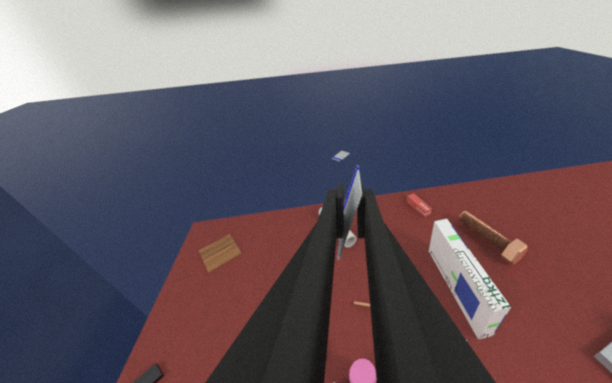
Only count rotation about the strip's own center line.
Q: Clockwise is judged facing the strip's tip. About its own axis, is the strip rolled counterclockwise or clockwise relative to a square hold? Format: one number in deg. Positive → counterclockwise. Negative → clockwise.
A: 18

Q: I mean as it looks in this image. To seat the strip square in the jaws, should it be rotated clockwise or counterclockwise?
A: counterclockwise

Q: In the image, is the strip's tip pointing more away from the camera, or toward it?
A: away

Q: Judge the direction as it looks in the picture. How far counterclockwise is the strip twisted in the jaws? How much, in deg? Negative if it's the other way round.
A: -18

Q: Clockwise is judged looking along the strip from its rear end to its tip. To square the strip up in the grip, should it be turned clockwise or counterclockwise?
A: counterclockwise
